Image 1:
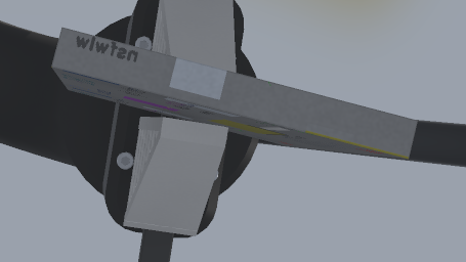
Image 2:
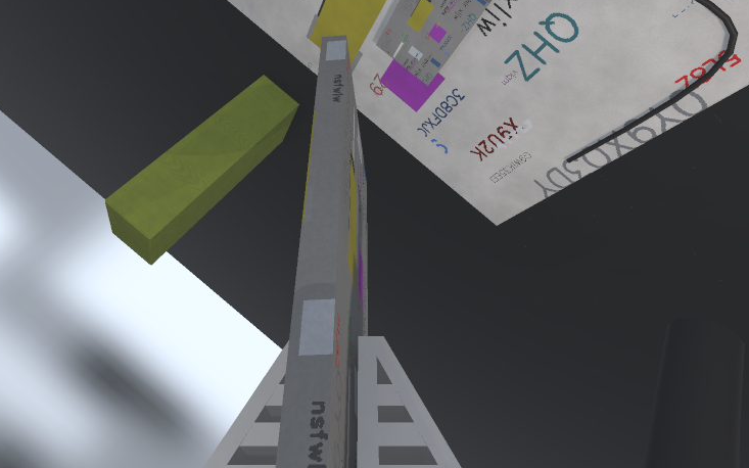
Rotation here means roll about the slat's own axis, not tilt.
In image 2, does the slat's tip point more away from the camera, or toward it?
away

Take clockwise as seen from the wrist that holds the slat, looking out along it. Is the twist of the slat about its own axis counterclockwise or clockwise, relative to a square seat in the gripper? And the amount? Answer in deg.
counterclockwise, 5.5°
